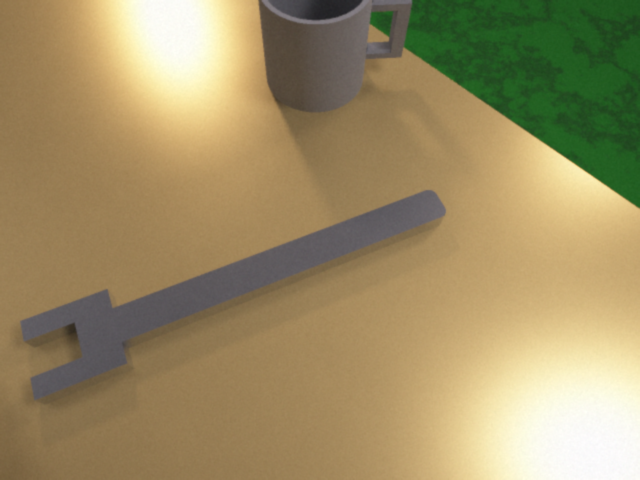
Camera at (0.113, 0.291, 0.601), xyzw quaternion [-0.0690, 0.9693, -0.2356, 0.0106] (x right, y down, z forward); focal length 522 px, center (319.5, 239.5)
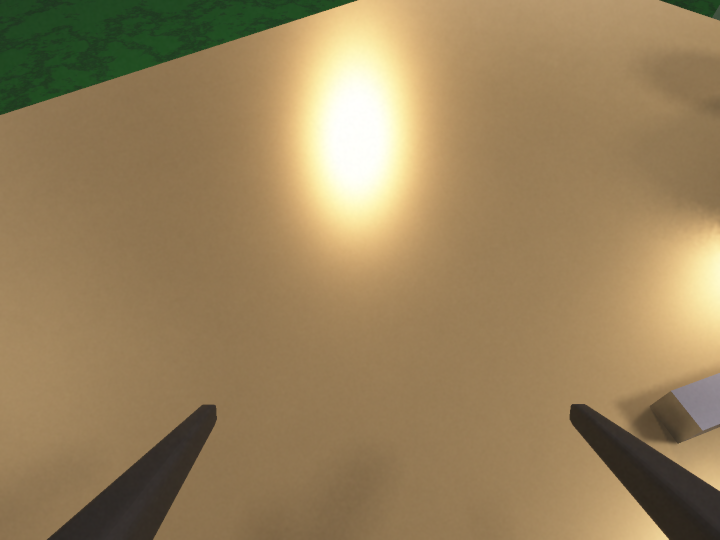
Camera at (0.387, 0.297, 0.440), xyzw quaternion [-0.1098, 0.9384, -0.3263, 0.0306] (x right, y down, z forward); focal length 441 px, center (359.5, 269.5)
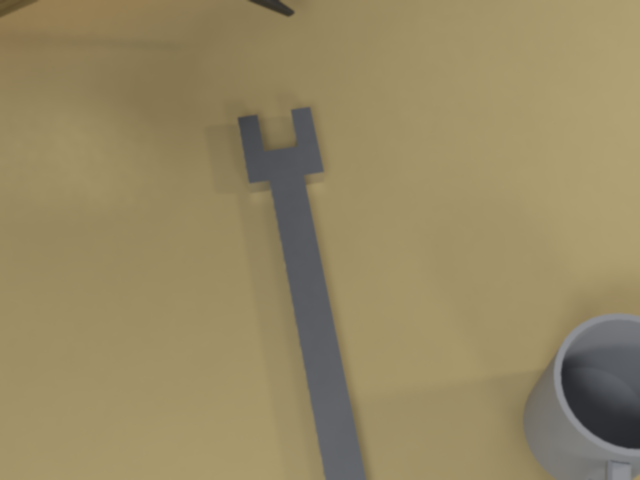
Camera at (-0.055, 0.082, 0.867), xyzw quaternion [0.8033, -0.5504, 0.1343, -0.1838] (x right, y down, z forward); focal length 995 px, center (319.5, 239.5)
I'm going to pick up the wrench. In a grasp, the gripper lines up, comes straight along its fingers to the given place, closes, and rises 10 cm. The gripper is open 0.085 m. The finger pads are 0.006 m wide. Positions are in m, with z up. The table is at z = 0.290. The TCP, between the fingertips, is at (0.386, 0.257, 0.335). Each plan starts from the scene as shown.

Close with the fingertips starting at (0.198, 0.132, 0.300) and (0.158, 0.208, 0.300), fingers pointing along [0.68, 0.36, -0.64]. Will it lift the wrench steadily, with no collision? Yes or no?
Yes

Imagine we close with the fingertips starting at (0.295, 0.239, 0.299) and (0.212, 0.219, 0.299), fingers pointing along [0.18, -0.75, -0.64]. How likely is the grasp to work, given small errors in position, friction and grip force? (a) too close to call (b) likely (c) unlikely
c

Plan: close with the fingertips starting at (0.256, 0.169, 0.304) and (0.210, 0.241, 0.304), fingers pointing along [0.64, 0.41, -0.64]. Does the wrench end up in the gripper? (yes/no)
no

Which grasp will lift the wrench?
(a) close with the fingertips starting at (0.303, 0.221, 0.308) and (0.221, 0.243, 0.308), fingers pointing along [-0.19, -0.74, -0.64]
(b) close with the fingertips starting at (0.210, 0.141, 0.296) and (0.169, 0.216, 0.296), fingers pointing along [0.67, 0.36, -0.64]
(b)

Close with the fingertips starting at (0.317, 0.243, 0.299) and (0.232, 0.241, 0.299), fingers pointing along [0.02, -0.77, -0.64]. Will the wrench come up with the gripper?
No.

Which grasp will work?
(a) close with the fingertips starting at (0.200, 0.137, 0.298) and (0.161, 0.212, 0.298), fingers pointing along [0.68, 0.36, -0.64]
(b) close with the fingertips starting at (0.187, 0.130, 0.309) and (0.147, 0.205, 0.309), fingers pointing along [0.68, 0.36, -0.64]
(a)
